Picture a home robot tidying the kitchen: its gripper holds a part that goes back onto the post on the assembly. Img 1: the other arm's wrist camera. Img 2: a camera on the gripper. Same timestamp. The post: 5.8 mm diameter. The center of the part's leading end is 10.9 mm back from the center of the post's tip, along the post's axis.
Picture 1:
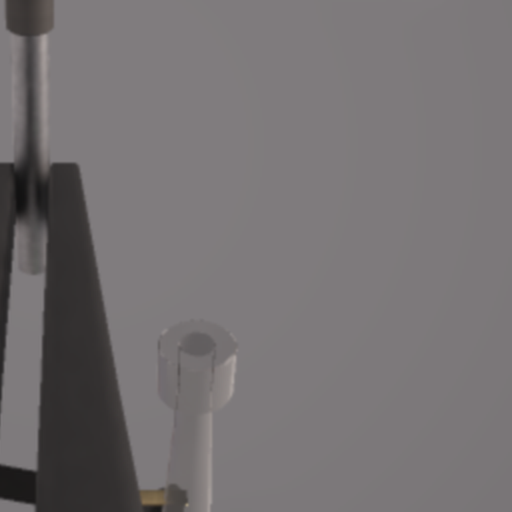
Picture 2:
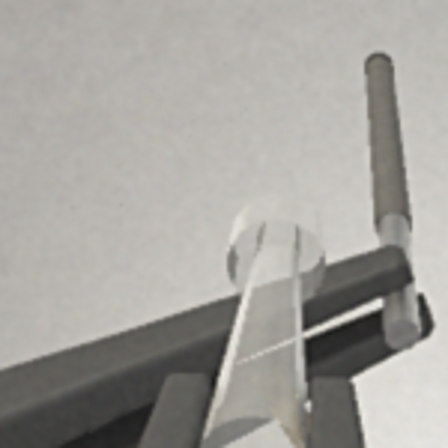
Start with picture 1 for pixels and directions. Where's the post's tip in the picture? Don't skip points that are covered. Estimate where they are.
[34, 265]

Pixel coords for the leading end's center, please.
[197, 344]

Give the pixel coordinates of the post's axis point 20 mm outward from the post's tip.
[36, 354]

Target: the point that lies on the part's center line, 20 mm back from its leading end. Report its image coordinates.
[192, 424]

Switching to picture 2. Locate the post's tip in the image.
[402, 335]

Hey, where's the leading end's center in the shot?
[279, 237]

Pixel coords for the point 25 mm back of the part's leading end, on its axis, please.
[271, 309]

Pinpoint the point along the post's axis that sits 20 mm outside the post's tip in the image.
[408, 401]

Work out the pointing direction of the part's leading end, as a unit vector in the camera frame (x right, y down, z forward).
[0.01, -0.48, 0.88]

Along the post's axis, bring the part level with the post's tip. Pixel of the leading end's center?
[282, 207]

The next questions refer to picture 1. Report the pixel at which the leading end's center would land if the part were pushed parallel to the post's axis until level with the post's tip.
[203, 293]

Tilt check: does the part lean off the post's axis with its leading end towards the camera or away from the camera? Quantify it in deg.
1.4° towards

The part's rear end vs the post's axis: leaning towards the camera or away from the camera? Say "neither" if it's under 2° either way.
neither

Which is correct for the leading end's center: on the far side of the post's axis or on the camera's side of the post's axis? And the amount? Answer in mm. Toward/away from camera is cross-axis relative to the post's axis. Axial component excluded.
6.4 mm to the camera's side

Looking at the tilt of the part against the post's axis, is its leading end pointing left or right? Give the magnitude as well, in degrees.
2.7° left

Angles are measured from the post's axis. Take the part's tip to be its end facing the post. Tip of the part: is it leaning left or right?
Left.

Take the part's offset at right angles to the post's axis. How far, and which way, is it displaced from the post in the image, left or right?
28.7 mm right

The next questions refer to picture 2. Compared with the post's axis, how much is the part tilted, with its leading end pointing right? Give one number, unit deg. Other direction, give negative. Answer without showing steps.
-0.1

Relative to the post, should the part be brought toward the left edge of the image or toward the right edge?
It should be brought toward the right edge.

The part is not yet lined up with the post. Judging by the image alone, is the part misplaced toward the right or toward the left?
Toward the left
